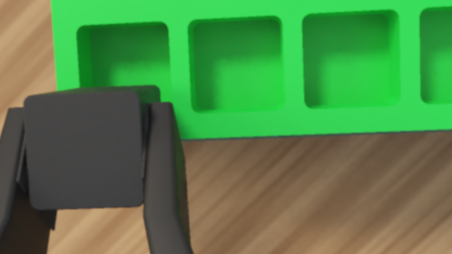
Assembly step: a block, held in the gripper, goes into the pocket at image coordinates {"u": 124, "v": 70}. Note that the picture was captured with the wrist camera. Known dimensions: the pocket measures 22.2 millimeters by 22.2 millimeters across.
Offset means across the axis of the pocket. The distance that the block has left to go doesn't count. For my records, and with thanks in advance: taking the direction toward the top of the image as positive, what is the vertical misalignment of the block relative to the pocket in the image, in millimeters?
-14.3 mm
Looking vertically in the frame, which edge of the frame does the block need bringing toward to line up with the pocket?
The top edge
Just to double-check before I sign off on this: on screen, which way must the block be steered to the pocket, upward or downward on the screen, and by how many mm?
Upward, 14.3 mm
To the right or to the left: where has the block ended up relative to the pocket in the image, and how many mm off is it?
To the left, 1.4 mm
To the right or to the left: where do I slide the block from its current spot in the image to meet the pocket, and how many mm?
To the right, 1.4 mm
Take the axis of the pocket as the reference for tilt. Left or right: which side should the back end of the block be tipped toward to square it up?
Left
